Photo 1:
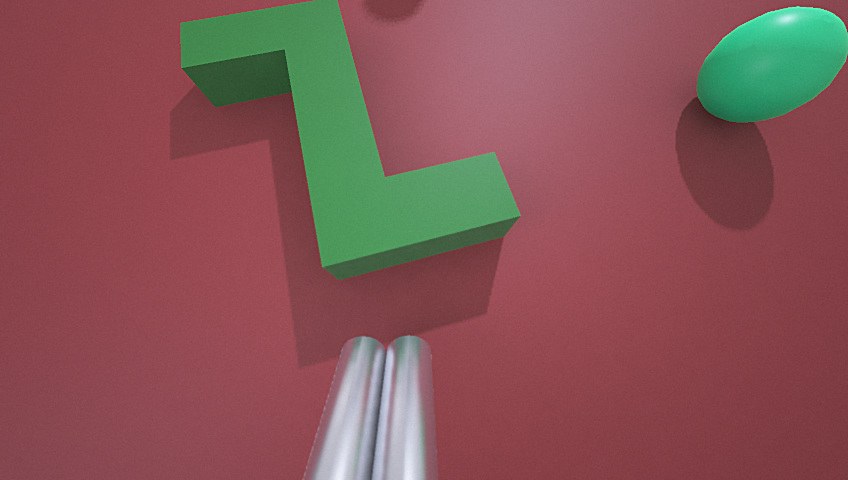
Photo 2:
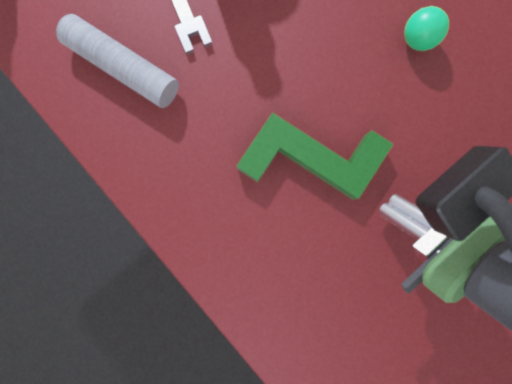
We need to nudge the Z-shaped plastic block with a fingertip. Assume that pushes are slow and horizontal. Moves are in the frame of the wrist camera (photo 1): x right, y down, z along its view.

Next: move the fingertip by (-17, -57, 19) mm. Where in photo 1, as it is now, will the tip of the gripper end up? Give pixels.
(348, 184)

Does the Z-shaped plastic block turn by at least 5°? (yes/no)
no

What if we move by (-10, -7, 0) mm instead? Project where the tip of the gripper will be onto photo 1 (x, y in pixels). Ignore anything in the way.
(355, 331)

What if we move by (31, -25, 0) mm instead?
(486, 273)
